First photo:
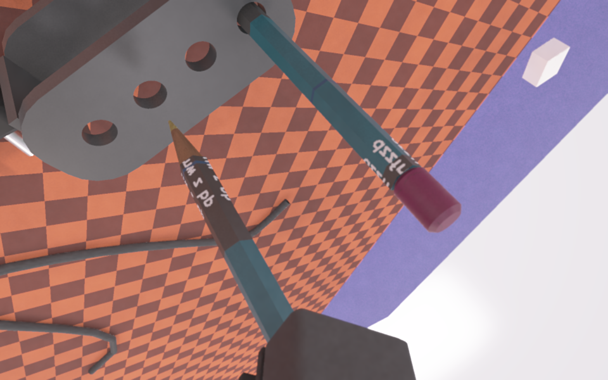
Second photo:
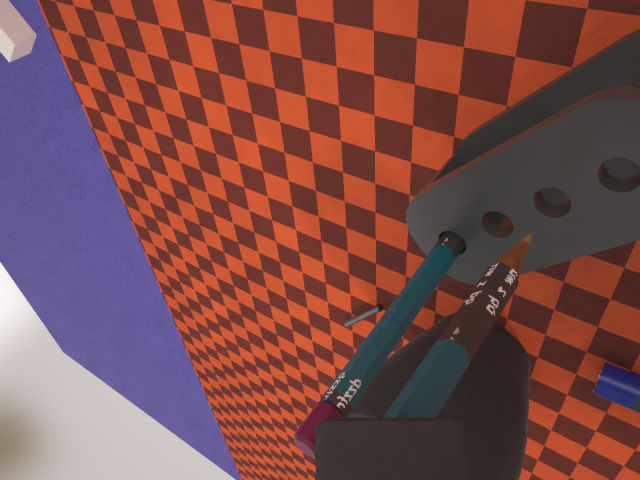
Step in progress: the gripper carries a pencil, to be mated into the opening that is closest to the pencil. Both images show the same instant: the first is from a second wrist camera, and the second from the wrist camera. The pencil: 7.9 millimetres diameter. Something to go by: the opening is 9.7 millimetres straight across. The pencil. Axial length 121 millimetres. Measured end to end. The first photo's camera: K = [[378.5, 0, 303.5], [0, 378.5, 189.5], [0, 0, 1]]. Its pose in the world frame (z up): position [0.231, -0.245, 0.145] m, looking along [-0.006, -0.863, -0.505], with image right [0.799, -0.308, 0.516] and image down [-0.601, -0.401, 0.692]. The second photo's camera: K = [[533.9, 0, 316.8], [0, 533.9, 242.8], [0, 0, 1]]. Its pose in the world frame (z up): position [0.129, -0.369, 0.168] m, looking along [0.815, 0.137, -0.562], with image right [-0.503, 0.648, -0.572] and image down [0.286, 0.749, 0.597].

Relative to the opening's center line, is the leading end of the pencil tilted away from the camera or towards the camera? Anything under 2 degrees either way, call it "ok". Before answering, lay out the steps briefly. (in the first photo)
If it were straight, the pencil would be seen about 41° from end-on
It's seen about 44° from end-on
Its tail end leans 44 - 41 = 3° away from the camera, so its leading end points towards the camera
So: Towards
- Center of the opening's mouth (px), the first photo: x=150, y=95
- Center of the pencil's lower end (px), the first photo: x=169, y=121
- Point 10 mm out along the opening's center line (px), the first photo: x=161, y=114
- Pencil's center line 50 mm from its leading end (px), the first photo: x=249, y=269
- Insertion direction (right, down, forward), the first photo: [-0.52, -0.69, 0.51]
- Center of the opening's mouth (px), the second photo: x=551, y=202
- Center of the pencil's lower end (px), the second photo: x=530, y=235
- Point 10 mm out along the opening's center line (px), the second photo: x=539, y=224
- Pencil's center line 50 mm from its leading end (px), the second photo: x=440, y=370
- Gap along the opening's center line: 14.2 mm
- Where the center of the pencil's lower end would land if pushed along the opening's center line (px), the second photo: x=548, y=204
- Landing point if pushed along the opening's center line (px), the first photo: x=153, y=92
